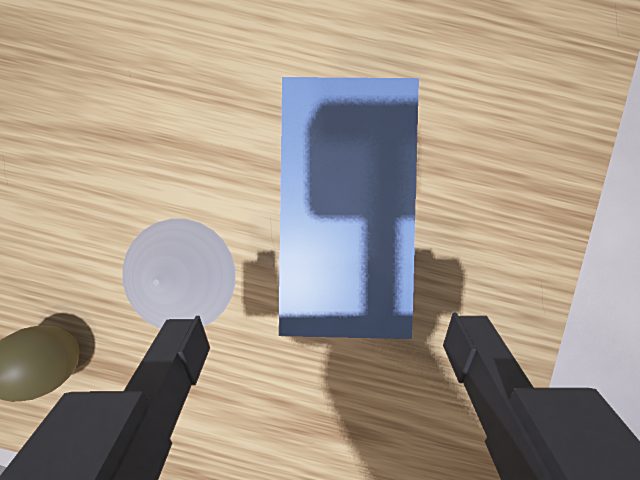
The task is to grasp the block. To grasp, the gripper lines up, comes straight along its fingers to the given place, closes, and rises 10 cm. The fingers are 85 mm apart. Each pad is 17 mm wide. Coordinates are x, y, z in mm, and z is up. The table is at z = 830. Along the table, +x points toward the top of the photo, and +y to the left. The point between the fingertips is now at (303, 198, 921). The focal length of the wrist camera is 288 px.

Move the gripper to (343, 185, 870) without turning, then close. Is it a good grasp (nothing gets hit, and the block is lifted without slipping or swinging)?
Yes.

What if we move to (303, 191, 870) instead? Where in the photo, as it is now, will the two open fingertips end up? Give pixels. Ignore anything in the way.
(257, 298) and (417, 296)
